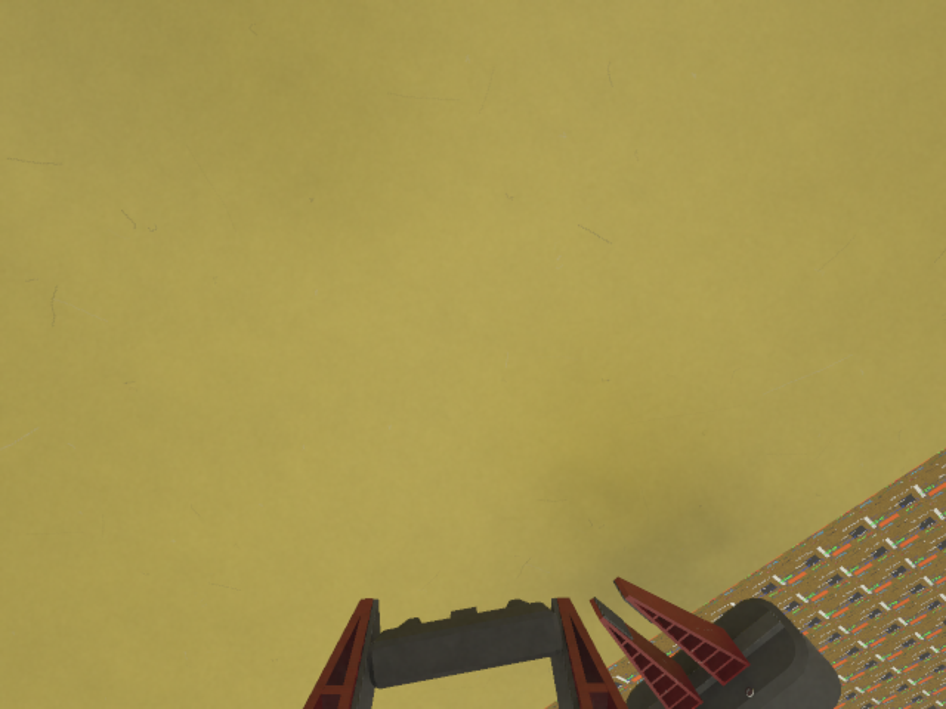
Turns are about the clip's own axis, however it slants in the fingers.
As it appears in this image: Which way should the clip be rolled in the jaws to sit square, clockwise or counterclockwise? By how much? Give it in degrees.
9.3° clockwise

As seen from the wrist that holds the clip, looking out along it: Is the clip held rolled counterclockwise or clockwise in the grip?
counterclockwise

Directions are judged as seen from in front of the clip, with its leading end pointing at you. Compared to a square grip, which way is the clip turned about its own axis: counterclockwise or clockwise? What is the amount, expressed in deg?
9.3° clockwise

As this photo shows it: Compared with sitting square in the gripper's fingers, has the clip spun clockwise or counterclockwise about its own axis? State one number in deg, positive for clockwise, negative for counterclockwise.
-9.3
